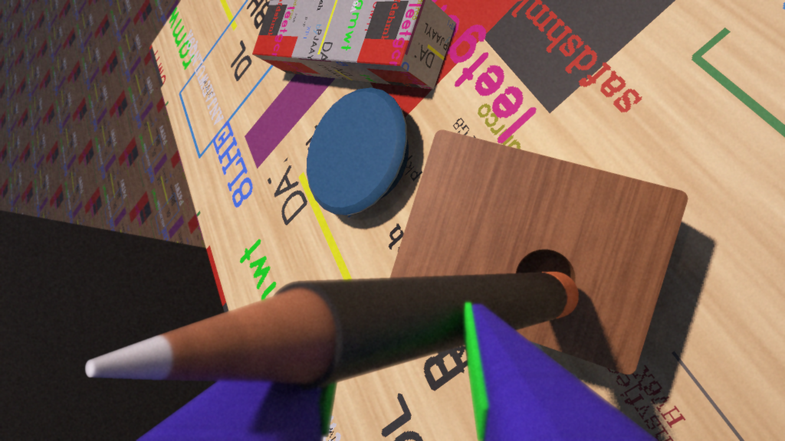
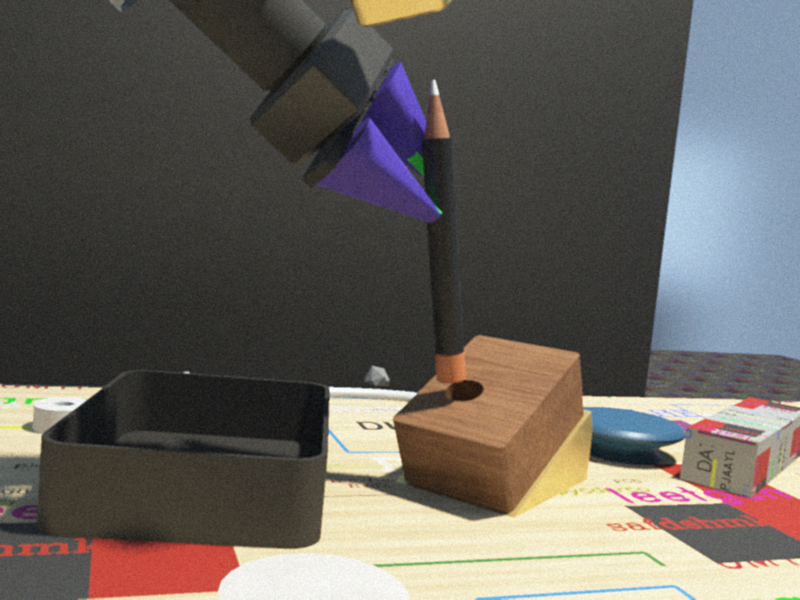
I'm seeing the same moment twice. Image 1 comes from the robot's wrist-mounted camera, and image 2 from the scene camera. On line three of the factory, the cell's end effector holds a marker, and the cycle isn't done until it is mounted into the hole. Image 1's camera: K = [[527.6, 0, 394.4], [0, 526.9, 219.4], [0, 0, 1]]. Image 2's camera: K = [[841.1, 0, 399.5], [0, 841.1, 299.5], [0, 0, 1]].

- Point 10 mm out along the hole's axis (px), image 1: (545, 278)
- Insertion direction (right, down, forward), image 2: [0.16, 0.88, 0.44]
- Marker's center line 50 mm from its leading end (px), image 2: (445, 283)
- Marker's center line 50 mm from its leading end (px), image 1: (497, 303)
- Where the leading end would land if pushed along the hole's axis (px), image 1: (555, 293)
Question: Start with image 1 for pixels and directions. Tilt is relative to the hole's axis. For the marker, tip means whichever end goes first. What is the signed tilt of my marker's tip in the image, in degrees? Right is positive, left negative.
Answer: 19.1°
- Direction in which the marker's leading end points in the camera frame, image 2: [0.07, 0.99, 0.14]
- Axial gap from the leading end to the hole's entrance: 8.1 mm
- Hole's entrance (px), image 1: (545, 278)
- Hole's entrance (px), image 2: (464, 390)
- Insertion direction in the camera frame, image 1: [0.24, 0.09, 0.97]
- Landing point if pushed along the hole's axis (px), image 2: (453, 393)
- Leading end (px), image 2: (451, 380)
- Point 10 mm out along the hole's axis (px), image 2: (461, 374)
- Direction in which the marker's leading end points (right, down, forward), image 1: [0.55, 0.07, 0.83]
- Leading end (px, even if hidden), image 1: (556, 294)
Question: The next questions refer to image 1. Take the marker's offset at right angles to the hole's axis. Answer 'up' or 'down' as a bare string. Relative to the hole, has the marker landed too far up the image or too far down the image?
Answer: down
